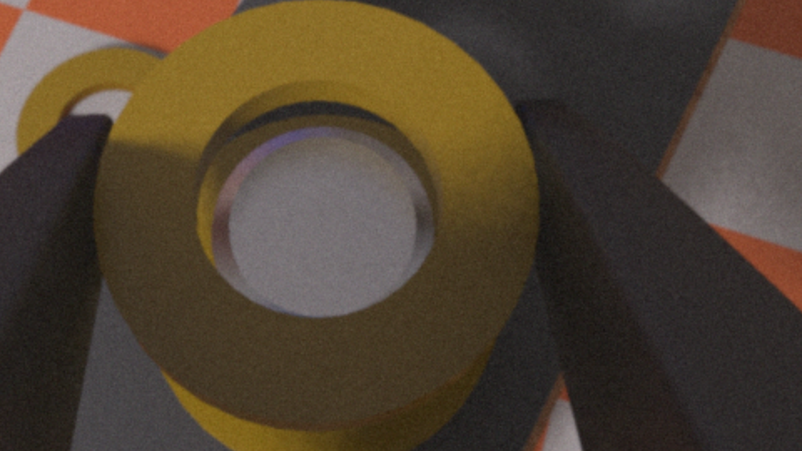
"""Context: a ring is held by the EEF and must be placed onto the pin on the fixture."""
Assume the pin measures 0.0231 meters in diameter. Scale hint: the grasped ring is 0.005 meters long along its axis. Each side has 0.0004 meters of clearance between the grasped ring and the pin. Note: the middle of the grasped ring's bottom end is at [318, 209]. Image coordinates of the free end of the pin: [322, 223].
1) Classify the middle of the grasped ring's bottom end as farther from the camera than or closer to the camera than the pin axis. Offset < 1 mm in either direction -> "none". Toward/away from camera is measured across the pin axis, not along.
none

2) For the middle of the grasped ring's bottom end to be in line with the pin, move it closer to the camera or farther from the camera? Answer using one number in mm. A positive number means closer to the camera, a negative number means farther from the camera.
0

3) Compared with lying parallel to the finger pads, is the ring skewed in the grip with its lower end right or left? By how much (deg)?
Left, 0.2°

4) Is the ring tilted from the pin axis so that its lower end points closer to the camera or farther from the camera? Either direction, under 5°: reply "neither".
neither

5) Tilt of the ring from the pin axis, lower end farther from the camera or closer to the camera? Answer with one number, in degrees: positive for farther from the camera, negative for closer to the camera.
-0.5

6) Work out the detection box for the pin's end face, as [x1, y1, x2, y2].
[229, 137, 415, 315]

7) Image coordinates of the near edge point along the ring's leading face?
[325, 431]

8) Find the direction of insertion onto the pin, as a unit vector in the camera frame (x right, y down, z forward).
[-0.03, 0.46, 0.89]

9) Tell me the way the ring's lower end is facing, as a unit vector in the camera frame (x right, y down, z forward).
[-0.04, 0.47, 0.88]

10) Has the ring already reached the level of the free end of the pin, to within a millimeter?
No

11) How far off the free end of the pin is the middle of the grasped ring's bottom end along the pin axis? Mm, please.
4 mm

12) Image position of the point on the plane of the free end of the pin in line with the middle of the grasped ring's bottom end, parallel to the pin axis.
[319, 222]
